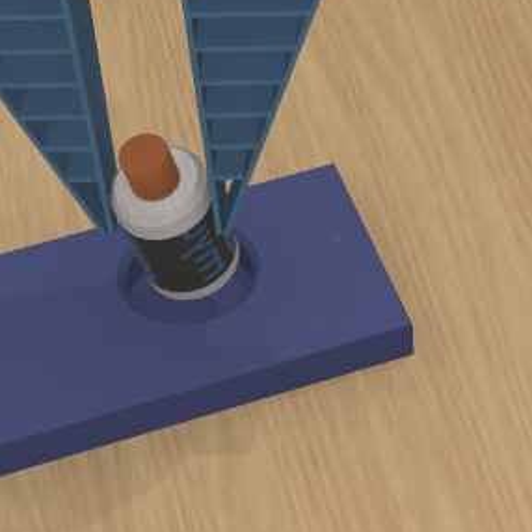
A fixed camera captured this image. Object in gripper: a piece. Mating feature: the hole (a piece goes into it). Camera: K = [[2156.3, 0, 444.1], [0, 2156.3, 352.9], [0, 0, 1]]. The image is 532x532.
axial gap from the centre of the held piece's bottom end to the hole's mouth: 4.3 mm
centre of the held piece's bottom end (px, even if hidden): [194, 263]

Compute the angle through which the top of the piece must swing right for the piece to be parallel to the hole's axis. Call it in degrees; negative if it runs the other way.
10

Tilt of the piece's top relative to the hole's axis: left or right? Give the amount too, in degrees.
10° left
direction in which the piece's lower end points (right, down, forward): [0.16, 0.52, 0.84]
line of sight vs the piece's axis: 37°
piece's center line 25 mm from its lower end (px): [169, 211]

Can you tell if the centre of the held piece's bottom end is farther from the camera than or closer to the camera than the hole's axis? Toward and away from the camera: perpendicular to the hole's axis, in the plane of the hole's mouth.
closer

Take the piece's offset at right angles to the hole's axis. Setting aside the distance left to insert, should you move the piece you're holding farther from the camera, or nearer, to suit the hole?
Farther

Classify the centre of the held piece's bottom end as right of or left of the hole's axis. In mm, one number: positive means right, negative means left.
1.9

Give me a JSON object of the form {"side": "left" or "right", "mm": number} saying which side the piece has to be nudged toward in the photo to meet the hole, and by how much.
{"side": "left", "mm": 1.9}
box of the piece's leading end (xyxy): [155, 230, 233, 297]
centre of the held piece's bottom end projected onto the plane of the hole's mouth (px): [196, 274]
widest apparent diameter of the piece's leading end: 81 px
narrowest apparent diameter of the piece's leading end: 64 px
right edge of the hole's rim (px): [252, 260]
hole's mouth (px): [188, 270]

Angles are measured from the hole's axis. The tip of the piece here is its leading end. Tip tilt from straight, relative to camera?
7° away from the camera.

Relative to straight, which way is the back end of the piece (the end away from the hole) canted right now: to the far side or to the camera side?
Camera side
